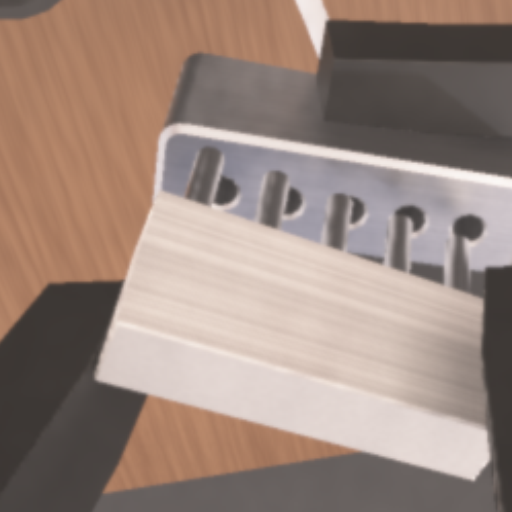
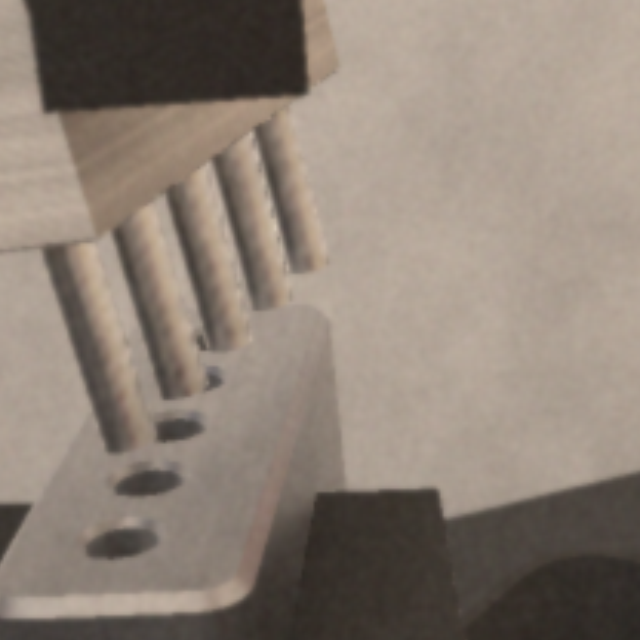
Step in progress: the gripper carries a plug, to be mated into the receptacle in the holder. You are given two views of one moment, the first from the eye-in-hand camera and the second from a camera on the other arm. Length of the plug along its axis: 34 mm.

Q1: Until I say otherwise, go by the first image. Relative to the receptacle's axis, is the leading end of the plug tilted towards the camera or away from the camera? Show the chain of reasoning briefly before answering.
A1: If it were straight, the plug would be seen about 31° from end-on
It's seen about 40° from end-on
Its tail end leans 40 - 31 = 9° away from the camera, so its leading end points towards the camera
So: Towards
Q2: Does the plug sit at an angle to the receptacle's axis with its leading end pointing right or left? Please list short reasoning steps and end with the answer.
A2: Leading end at (339, 202)
30 mm back along its center line: (314, 383)
If it were straight, that would be at (333, 353)
The difference has a component of 18.3 px left
At about 9.91 px/mm, that's 18.3 / 9.91 = 1.8 mm
Its tail end leans asin(1.8 / 30) = 3° that way, so its leading end points right
So: Right
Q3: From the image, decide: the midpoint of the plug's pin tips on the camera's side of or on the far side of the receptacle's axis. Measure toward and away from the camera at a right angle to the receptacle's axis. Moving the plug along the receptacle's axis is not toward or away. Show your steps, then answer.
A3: The first image: leading end at (339, 202), receptacle at (347, 212)
The second image: leading end at (230, 343), receptacle at (171, 425)
Let g be the gap along the axis, d the offset away from the first image's camera, and s the offset to the right in the first image
s ≈ -1.1 mm
In the first image it looks -1.1 mm out along the axis: 0.52 g + 0.85 d + 0.01 s = -1.1
In the second image it looks 5.0 mm out along the axis: 0.92 g + 0.05 d - 0.4 s = 5.0
Solving: g = 5.2 mm, d = -4.5 mm
So: Camera's side
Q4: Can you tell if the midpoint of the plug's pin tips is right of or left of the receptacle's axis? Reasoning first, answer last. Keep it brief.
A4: Leading end at (339, 202), receptacle at (347, 212)
Gap along the axis ≈ 5.2 mm
Pushed straight in, it lands at (340, 181)
Its miss has a component of 8.4 px left
Scale that way ≈ 7.96 px/mm
Offset = 8.4 / 7.96 = 1.1 mm
So: Left
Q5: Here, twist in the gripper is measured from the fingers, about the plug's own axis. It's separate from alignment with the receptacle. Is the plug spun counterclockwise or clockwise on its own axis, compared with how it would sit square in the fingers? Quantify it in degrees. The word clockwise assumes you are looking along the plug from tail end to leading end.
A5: 29° clockwise
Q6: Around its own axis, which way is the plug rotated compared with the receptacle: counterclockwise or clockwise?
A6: Clockwise
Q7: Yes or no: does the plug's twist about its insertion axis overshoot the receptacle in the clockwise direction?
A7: Yes
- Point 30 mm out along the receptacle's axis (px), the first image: (343, 356)
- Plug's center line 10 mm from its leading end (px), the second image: (190, 202)
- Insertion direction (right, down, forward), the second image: [0.01, 0.89, 0.45]
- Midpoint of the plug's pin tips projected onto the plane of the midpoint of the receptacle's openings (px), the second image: (239, 413)
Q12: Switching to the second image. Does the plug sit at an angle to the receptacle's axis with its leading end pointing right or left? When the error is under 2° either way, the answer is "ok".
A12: Right
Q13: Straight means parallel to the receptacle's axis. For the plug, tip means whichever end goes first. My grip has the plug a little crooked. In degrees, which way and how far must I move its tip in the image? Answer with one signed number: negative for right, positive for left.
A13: 8°
